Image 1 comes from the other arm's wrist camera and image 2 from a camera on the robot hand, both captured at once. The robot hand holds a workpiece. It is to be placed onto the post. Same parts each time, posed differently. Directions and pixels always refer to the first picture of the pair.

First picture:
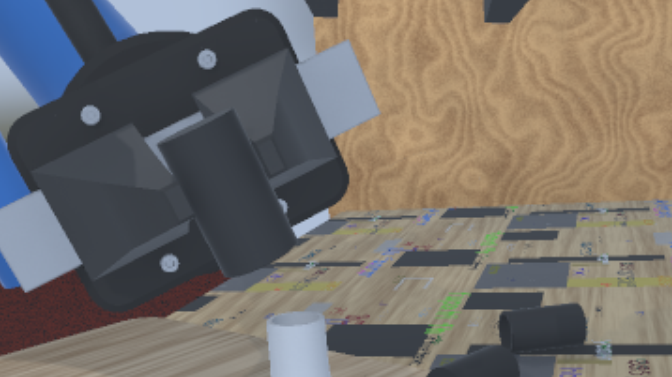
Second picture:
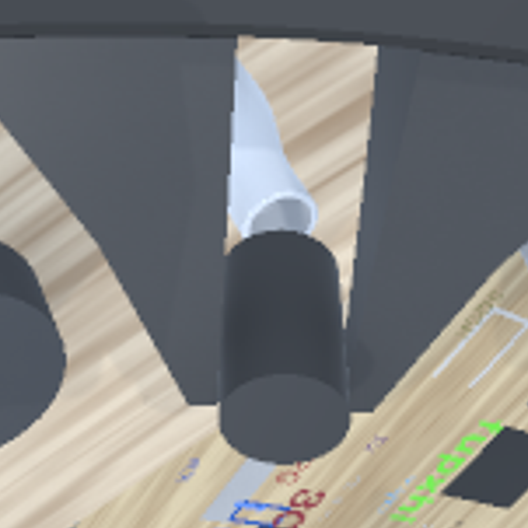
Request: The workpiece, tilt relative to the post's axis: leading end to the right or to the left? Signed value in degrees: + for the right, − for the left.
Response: 20
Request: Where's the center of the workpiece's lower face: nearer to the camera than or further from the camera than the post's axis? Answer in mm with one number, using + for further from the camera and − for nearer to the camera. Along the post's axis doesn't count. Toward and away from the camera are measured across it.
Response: 0.8
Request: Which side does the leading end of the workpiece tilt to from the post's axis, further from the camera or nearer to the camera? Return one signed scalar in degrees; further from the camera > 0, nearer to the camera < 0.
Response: 3
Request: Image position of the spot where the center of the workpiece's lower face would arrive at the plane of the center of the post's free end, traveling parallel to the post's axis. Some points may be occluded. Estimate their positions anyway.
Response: x=267, y=320
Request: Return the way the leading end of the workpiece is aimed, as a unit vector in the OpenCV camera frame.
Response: [0.41, 0.86, 0.30]

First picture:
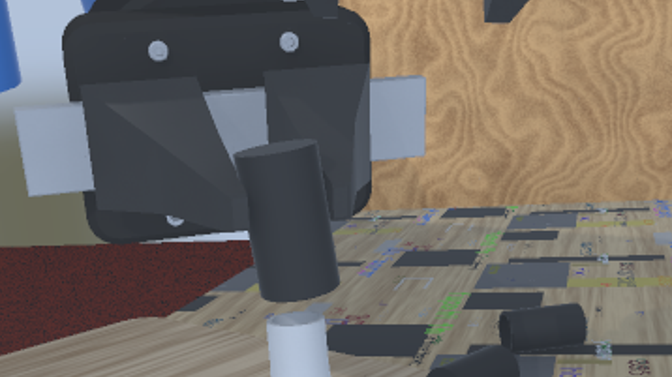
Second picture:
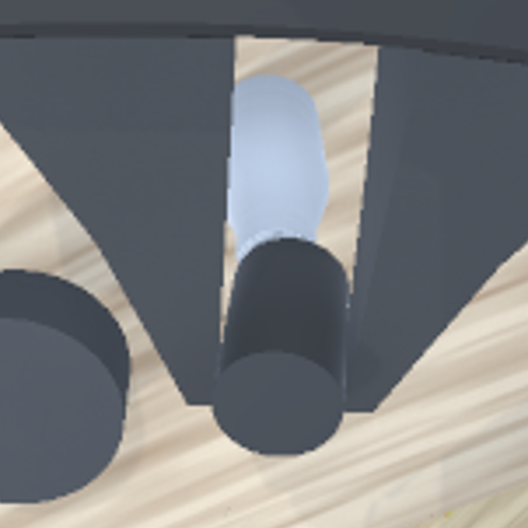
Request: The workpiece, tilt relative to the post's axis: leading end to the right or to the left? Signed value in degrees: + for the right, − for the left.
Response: 5
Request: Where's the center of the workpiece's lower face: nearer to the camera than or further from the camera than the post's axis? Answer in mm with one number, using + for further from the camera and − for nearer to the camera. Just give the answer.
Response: 0.2
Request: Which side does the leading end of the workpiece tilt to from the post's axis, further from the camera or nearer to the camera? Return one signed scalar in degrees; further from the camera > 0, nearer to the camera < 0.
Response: 3
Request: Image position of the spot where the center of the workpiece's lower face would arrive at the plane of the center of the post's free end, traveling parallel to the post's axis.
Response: x=303, y=317
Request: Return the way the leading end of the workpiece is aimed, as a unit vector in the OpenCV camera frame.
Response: [0.16, 0.94, 0.30]

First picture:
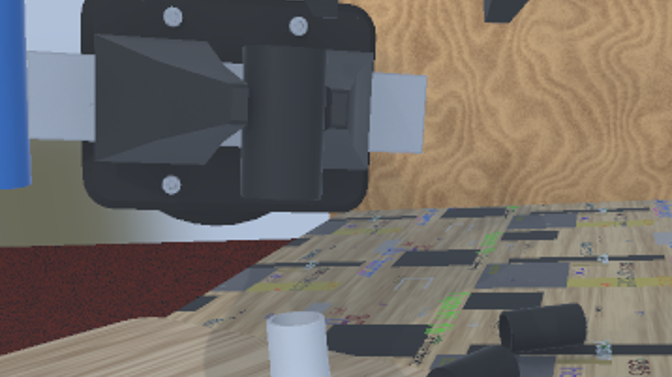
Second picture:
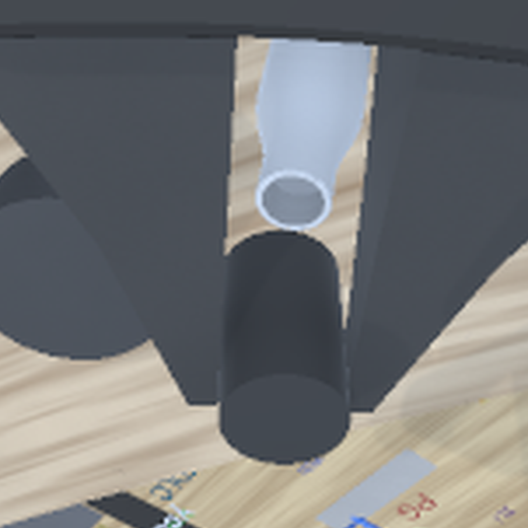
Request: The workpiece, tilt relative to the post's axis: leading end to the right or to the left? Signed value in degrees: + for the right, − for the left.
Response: -7
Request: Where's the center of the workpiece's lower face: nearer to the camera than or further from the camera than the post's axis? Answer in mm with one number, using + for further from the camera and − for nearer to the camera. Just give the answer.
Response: 4.8
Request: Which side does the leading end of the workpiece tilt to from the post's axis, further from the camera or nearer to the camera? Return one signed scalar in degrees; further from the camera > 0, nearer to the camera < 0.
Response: -2
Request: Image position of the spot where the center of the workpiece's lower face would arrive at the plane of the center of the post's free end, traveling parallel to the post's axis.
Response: x=291, y=313
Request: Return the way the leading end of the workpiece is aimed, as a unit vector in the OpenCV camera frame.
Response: [-0.05, 0.98, 0.21]

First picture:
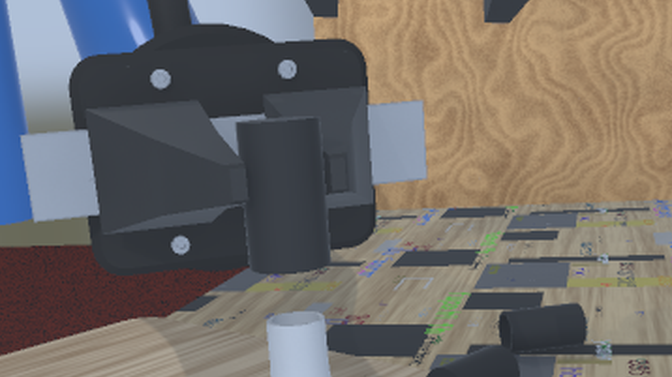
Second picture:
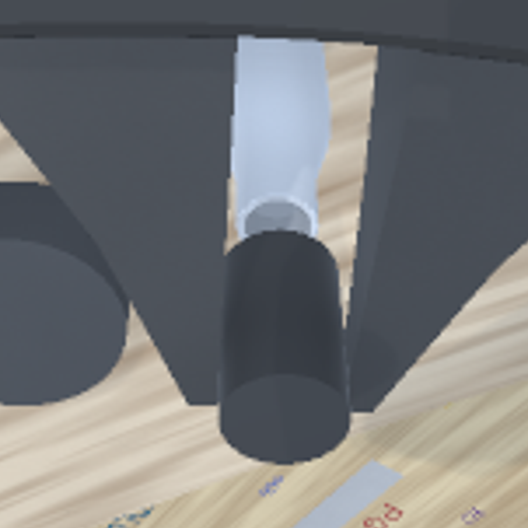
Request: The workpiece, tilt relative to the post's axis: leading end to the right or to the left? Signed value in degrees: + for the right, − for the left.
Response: 0
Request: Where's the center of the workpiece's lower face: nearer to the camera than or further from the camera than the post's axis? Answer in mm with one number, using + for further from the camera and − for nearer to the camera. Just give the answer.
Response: -0.1
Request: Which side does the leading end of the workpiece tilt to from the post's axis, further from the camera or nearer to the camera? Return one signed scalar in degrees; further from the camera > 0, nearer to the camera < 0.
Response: 0
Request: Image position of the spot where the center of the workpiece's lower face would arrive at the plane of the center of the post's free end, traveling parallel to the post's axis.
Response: x=295, y=318
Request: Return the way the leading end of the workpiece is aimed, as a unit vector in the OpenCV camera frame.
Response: [0.07, 0.97, 0.25]
